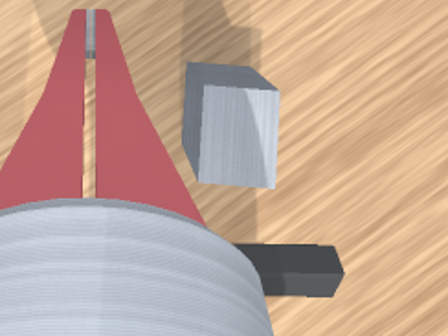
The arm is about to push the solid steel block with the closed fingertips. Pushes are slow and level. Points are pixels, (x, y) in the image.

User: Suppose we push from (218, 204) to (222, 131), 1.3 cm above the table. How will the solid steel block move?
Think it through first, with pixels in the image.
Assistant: In the image, it goes mostly up.
The center of mass is at (226, 119).
The push's line passes through the center of mass.
Pushing up, through the center of mass, slides it with almost no turn.
Answer: It slides along with almost no turn.
